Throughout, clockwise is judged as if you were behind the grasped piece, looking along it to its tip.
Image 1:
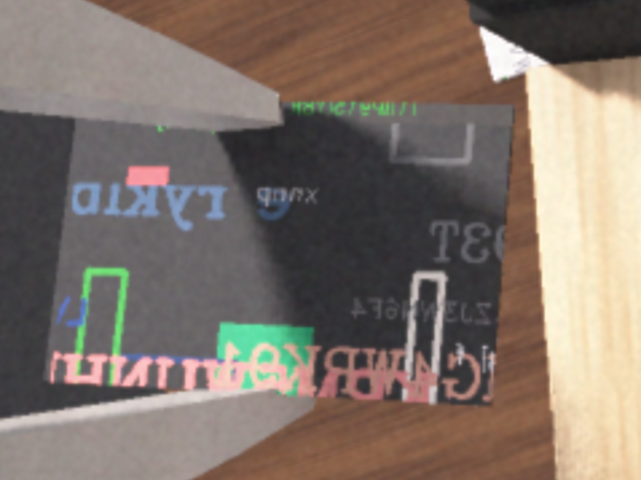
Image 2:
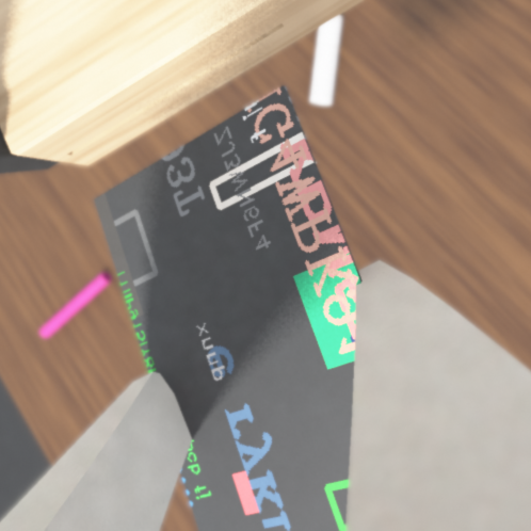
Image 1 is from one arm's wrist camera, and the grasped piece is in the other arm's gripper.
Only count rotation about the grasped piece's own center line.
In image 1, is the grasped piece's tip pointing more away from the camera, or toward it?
Toward
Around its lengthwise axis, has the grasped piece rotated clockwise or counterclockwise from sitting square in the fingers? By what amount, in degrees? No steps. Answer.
Counterclockwise, 13 degrees
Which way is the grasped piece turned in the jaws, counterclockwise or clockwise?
Counterclockwise
